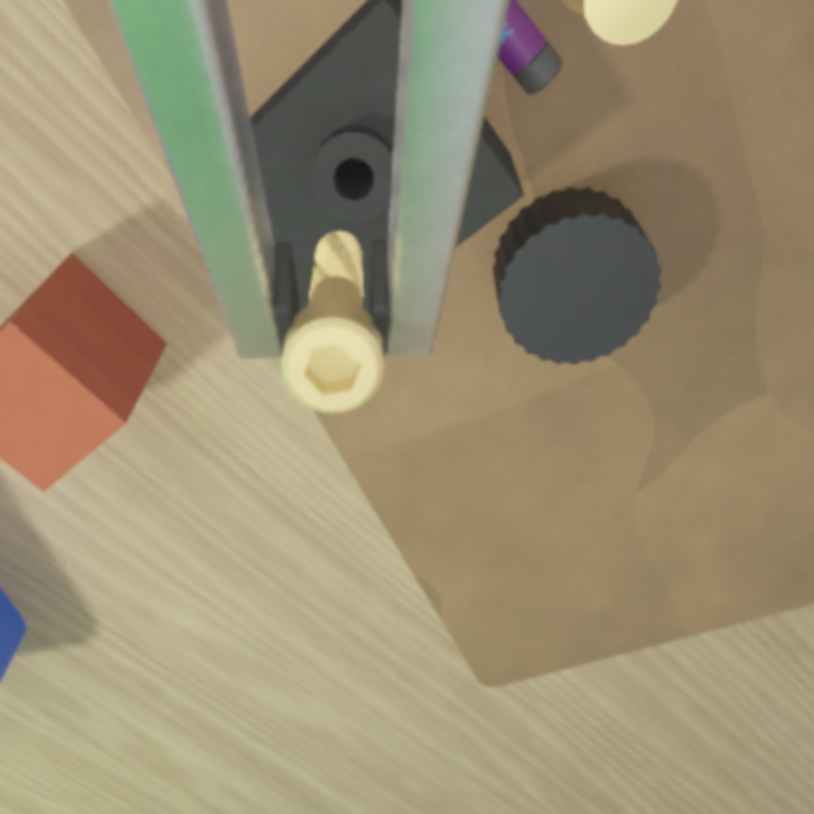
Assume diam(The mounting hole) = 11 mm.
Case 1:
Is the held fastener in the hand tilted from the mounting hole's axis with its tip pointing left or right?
Left

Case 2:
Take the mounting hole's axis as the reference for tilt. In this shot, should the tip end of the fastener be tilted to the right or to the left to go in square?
It should be tilted to the right.

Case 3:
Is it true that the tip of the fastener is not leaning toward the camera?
Yes

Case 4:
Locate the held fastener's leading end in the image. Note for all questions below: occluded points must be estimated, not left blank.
(338, 253)

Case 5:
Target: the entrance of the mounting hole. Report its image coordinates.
(353, 179)

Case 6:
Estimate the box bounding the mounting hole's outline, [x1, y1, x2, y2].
[333, 157, 374, 200]

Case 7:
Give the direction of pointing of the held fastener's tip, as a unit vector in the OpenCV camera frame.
[0.02, -0.55, 0.83]

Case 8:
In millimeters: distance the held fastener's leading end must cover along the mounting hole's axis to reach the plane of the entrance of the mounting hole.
54.6 mm

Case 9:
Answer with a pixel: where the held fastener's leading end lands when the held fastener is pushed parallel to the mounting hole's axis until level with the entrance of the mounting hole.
(353, 178)

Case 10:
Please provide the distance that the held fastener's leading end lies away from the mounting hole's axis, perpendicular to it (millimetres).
0.3
